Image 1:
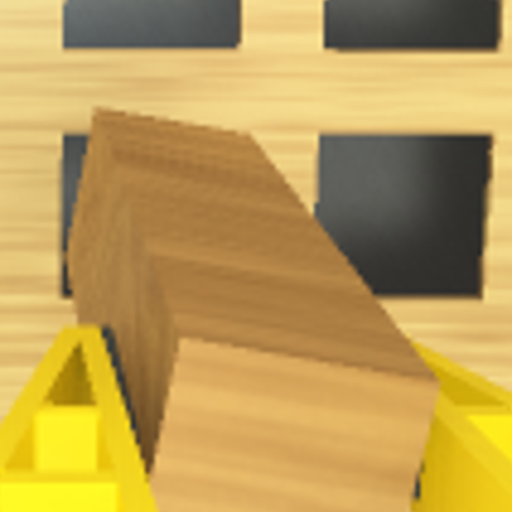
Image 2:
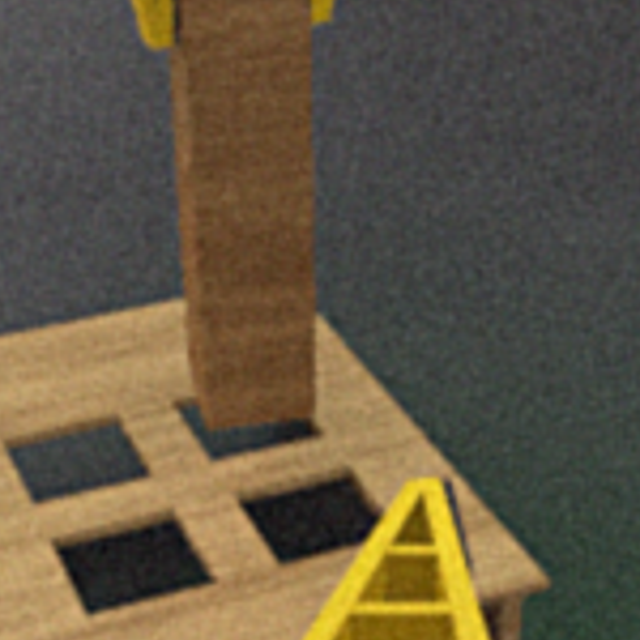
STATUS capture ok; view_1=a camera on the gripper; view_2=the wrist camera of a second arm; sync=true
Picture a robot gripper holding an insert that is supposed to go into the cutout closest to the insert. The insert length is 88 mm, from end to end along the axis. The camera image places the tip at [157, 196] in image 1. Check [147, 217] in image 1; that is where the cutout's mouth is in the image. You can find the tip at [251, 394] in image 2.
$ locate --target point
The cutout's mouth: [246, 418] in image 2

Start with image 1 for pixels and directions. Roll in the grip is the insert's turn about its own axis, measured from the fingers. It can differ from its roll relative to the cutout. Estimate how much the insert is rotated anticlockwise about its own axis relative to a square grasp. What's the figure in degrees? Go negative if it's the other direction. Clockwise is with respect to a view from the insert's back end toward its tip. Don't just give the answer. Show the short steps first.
Across its tip, its midline runs from [79, 183] to [234, 210]
Square in the fingers, that would run from [78, 196] to [235, 196]
So it's rolled about 10° clockwise
Final answer: -10

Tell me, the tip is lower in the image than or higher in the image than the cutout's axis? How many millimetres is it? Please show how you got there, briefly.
Tip at [157, 196], cutout at [147, 217]
Gap along the axis ≈ 6.8 mm
Pushed straight in, it lands at [151, 183]
Its miss has a component of 33.5 px toward the top of the picture
Scale that way ≈ 8.75 px/mm
Offset = 33.5 / 8.75 = 3.8 mm
Final answer: Higher, 3.8 mm

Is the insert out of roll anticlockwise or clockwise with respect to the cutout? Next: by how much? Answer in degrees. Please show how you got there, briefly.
Across its tip, its midline runs from [79, 183] to [234, 210]
Matched to the cutout, that would run from [78, 196] to [235, 196]
So it's rolled about 10° clockwise
Final answer: Clockwise, 10°
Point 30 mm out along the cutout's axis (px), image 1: [171, 285]
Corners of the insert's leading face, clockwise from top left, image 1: [94, 106], [250, 134], [217, 284], [65, 258]
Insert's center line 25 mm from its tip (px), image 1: [181, 251]
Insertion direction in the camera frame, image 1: [0.03, -0.24, 0.97]
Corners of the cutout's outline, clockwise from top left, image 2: [170, 401], [280, 376], [325, 435], [210, 462]
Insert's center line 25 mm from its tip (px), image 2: [245, 252]
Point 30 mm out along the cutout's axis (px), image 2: [241, 251]
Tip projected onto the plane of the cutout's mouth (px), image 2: [252, 430]
